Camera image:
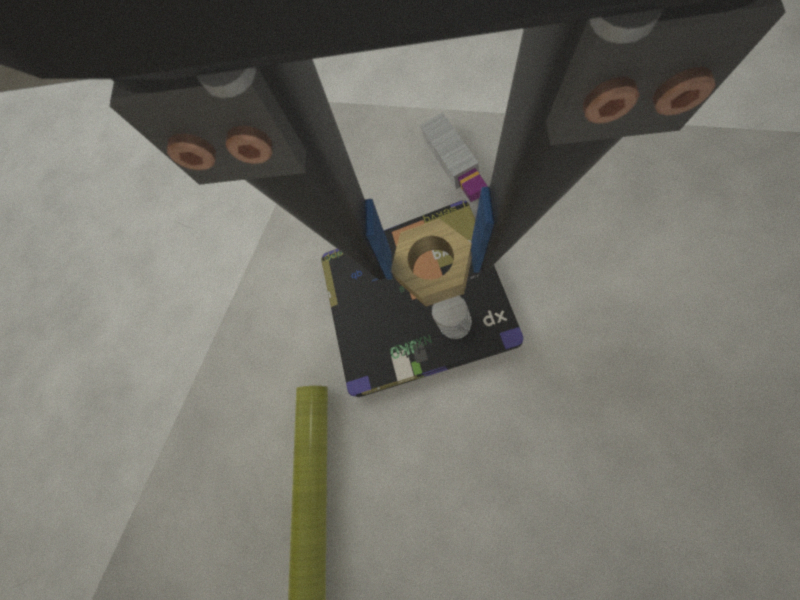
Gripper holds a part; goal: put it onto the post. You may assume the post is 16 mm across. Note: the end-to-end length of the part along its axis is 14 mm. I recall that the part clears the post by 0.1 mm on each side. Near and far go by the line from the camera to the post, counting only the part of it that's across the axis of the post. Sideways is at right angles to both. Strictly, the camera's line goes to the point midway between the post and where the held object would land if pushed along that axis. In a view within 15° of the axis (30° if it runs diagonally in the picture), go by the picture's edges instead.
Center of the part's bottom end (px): [434, 269]
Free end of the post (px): [449, 309]
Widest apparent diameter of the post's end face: 33 px
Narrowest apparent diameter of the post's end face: 31 px
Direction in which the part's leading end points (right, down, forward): [0.20, 0.25, 0.95]
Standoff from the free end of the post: 24.6 mm
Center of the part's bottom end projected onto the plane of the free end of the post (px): [444, 291]
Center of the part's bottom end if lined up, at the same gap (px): [440, 290]
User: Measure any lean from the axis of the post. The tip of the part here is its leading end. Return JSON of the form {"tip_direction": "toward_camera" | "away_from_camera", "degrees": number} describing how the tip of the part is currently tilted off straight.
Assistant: {"tip_direction": "away_from_camera", "degrees": 5}
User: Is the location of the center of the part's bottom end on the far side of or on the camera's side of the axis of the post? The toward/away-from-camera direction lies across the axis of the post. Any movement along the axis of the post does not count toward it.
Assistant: Far side
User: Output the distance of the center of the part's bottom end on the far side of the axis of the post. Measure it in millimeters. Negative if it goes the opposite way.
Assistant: 8.9
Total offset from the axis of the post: 9.0 mm
